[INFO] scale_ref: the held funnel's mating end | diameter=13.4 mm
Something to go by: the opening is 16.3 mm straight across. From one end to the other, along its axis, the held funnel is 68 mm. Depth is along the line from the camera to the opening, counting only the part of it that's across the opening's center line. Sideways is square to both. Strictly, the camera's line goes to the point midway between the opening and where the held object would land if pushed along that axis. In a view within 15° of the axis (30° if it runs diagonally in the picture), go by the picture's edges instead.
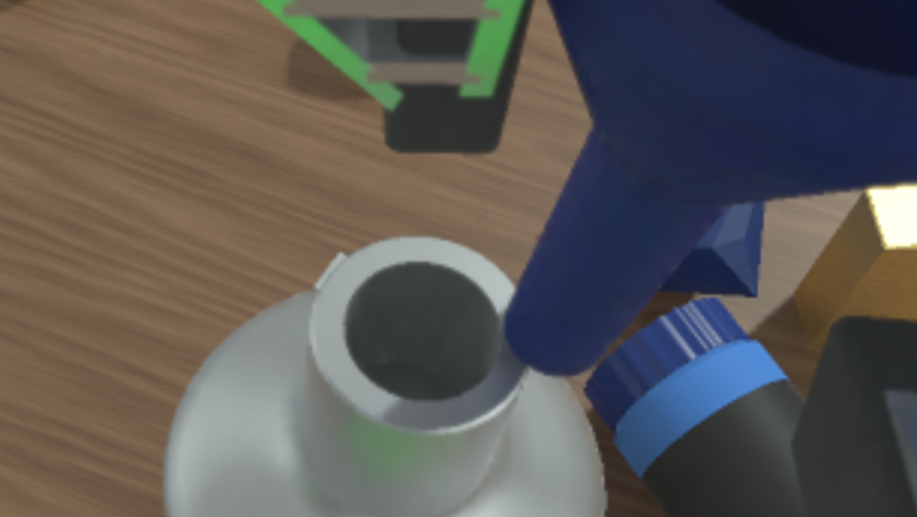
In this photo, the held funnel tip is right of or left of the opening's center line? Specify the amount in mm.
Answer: 13 mm right

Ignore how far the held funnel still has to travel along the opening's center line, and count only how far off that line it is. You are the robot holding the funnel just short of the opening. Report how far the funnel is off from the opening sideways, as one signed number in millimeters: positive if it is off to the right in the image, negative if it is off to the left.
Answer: +13 mm

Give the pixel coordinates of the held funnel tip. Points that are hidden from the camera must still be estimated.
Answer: (554, 330)

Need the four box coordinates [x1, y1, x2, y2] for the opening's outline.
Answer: [343, 261, 501, 401]

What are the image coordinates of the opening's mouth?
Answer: (422, 329)

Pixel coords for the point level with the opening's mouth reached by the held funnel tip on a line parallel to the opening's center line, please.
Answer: (552, 334)

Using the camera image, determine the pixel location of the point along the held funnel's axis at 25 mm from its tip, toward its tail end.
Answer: (637, 200)

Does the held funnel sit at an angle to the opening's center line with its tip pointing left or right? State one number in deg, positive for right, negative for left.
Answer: -5

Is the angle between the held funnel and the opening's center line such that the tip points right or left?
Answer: Left
